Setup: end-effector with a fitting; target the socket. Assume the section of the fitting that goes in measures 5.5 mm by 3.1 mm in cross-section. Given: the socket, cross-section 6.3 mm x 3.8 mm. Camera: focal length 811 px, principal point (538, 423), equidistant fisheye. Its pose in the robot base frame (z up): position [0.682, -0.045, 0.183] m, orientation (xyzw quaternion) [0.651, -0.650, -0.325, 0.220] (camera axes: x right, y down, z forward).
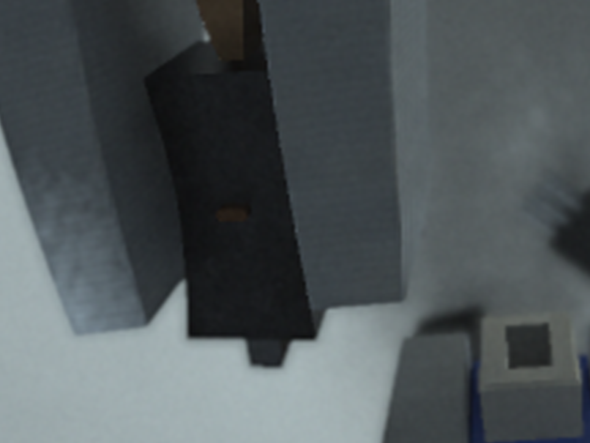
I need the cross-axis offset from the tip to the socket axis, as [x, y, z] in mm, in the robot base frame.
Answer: [-0.2, -22.2, -2.8]
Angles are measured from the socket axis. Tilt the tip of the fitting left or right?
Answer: Right
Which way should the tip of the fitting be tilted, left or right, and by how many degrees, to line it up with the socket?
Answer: Right, 7 degrees
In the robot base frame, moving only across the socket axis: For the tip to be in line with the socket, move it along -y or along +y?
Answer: -y
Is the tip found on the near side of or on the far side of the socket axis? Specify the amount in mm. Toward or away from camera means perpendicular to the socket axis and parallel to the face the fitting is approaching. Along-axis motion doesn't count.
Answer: far side, 5.7 mm
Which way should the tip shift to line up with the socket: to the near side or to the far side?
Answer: near side
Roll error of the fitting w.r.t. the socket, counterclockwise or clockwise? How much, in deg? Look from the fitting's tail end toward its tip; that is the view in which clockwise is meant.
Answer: 0 degrees
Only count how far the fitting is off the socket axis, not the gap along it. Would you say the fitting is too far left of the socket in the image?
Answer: Yes
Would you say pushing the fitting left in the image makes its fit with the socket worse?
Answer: Yes
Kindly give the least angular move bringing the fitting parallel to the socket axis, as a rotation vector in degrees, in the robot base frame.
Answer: [0, -3, 6]
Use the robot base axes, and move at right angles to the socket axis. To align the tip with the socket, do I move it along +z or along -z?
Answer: -z
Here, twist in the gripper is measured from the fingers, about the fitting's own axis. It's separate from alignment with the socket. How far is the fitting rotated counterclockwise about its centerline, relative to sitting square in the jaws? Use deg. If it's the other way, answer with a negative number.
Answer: 0
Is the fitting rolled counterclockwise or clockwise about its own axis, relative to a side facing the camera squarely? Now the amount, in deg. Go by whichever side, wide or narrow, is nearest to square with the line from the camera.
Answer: clockwise, 17 degrees
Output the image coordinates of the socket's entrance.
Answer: (528, 345)
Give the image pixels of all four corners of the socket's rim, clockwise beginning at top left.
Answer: (504, 325), (548, 322), (553, 366), (505, 369)
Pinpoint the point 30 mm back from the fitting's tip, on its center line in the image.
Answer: (238, 4)
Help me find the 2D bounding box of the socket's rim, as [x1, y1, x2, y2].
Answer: [504, 322, 553, 369]
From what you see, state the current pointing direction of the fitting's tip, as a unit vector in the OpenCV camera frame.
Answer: [-0.06, 0.78, 0.62]
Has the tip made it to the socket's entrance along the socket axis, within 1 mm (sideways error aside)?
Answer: yes
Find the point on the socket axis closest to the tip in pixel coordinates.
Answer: (527, 341)
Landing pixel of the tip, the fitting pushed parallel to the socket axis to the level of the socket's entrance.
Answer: (274, 355)
